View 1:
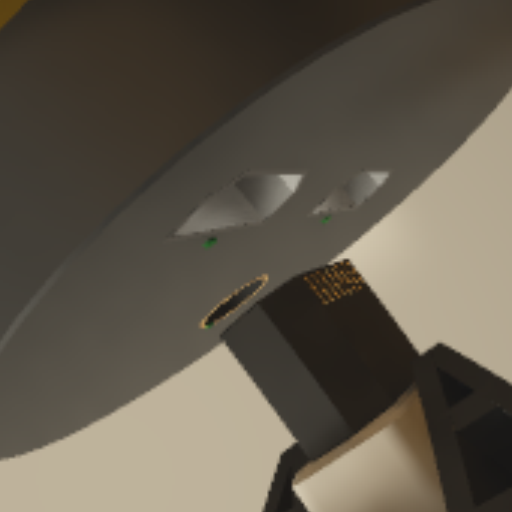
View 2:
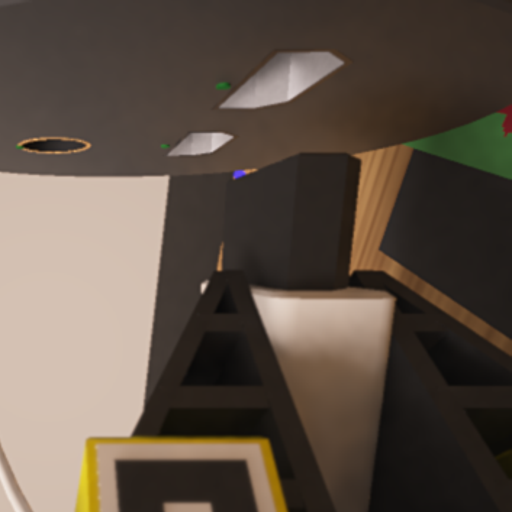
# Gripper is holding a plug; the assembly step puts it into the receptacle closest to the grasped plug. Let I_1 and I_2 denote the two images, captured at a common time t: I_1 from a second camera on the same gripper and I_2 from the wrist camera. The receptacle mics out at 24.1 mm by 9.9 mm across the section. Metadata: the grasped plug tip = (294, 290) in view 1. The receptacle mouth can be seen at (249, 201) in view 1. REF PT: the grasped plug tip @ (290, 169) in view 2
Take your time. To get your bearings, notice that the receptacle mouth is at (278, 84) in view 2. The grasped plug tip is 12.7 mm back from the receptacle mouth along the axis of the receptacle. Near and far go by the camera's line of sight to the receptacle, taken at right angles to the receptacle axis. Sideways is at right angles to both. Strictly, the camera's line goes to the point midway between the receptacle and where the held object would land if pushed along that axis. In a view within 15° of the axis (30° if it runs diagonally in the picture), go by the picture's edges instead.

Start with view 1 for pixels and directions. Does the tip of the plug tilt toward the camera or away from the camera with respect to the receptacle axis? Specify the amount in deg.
0°

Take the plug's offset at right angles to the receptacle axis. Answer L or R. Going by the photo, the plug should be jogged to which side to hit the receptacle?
R

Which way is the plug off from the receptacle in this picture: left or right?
left

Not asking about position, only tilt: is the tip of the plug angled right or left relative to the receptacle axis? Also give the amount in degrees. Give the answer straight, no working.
0°

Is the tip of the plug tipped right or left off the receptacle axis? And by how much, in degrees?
0°

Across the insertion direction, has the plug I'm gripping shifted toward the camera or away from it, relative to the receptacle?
It has shifted toward the camera.

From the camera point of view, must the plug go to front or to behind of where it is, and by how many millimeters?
To behind, 6.0 mm

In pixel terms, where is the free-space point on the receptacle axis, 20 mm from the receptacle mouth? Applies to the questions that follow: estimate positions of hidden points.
(353, 332)

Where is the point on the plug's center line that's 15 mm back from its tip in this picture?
(376, 400)

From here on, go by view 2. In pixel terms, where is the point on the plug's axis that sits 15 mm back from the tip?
(281, 279)

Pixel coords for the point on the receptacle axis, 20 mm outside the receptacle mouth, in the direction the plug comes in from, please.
(266, 226)

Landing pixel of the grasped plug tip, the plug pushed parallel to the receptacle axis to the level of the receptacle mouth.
(299, 68)

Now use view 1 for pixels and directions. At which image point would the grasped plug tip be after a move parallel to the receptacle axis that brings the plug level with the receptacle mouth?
(224, 203)
